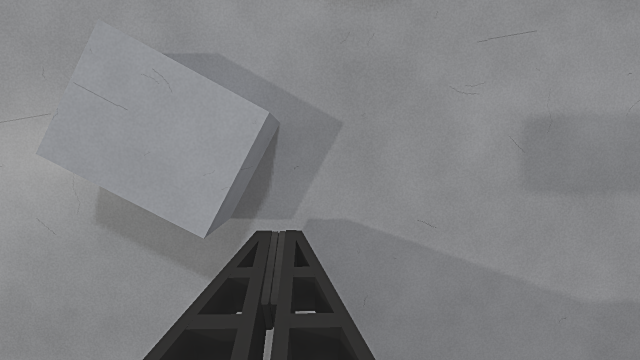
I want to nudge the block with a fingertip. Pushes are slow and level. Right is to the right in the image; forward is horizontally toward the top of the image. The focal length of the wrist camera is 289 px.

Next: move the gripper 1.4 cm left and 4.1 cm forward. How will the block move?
It slides, and turns counterclockwise by about 15° (seen from above).

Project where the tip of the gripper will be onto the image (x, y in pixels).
[236, 119]

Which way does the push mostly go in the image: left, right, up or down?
up

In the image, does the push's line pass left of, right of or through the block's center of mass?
Right of it

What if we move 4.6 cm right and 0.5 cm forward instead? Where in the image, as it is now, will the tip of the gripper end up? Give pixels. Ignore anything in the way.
[414, 229]
